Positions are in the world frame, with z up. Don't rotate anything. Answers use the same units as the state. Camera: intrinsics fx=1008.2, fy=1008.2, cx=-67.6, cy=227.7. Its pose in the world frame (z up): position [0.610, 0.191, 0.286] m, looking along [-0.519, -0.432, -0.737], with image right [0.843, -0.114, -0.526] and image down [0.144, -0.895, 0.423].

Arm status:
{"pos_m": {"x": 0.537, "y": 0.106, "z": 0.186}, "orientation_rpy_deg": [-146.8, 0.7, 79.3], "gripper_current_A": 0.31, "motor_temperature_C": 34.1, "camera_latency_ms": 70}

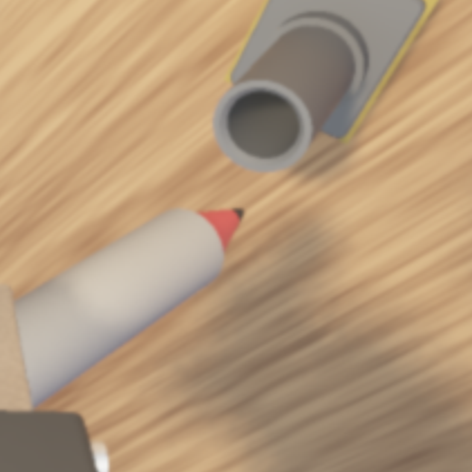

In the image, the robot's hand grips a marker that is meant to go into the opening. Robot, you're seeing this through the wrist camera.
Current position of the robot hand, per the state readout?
{"x": 0.537, "y": 0.106, "z": 0.186}
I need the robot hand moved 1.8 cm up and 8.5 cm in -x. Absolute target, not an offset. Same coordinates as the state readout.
{"x": 0.452, "y": 0.106, "z": 0.204}
